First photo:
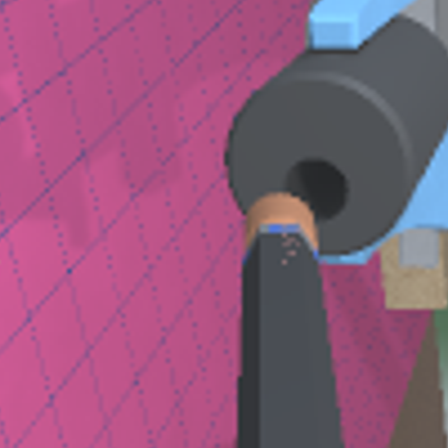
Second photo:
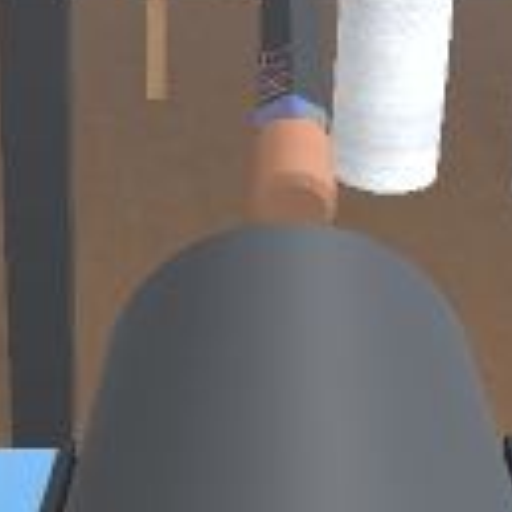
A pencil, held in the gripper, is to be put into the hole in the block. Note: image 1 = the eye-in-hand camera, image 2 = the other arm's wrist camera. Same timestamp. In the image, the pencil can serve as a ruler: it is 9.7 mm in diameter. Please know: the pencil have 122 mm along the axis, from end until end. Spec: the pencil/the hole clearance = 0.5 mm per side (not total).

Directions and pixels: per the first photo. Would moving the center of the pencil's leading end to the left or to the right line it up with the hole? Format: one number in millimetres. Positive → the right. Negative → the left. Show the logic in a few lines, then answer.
Leading end at (279, 225), hole at (315, 190)
Gap along the axis ≈ 30.4 mm
Pushed straight in, it lands at (328, 163)
Its miss has a component of 11.8 px to the right
Scale that way ≈ 6.1 px/mm
Offset = 11.8 / 6.1 = 1.9 mm
Answer: -1.9
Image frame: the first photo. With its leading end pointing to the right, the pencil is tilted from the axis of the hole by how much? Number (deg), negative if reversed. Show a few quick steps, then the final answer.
Leading end at (279, 225)
50 mm back along its center line: (286, 379)
If it were straight, that would be at (153, 385)
The difference has a component of 129.2 px to the right
At about 9.5 px/mm, that's 129.2 / 9.5 = 13.6 mm
Its tail end leans asin(13.6 / 50) = 16° that way, so its leading end points to the left
Answer: -16
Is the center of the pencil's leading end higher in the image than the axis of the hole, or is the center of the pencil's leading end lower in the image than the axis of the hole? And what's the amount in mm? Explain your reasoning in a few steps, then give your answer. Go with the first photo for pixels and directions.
Leading end at (279, 225), hole at (315, 190)
Gap along the axis ≈ 30.4 mm
Pushed straight in, it lands at (328, 163)
Its miss has a component of 28.4 px toward the top of the picture
Scale that way ≈ 5.94 px/mm
Offset = 28.4 / 5.94 = 4.8 mm
Answer: higher, 4.8 mm
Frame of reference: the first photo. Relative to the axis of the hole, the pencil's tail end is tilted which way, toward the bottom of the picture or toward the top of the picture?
up
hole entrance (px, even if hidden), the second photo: (245, 383)
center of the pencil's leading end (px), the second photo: (292, 211)
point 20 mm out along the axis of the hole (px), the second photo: (249, 274)
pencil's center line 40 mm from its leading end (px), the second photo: (291, 25)
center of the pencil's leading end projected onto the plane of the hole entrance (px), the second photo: (298, 360)
